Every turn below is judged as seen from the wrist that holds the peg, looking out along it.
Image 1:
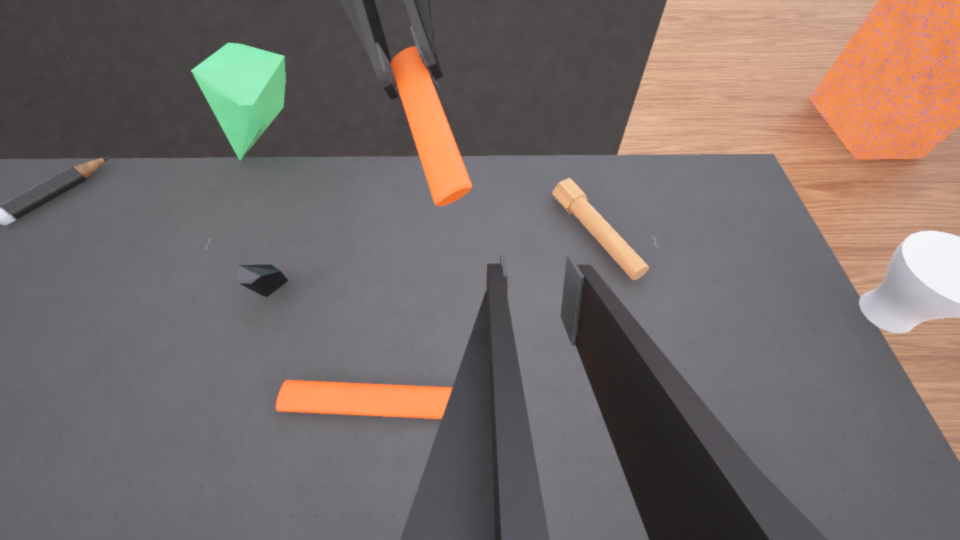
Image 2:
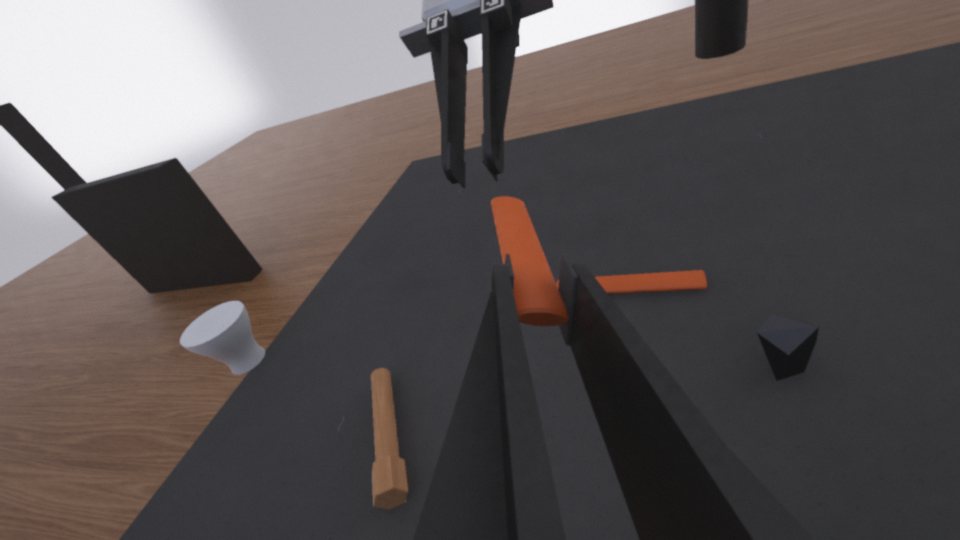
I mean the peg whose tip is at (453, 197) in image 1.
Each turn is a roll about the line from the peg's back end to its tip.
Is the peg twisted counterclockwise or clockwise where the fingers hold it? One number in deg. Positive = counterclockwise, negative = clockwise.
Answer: -6

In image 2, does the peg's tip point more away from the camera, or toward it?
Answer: Away

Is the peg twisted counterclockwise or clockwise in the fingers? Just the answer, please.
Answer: Clockwise
